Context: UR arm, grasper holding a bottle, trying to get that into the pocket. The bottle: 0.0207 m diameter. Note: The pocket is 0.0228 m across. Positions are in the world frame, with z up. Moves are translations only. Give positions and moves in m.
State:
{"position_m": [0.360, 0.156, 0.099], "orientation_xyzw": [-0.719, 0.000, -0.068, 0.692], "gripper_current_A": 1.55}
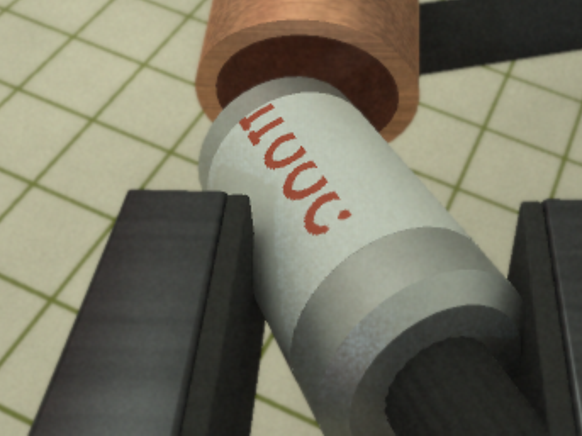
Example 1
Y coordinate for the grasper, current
0.156 m
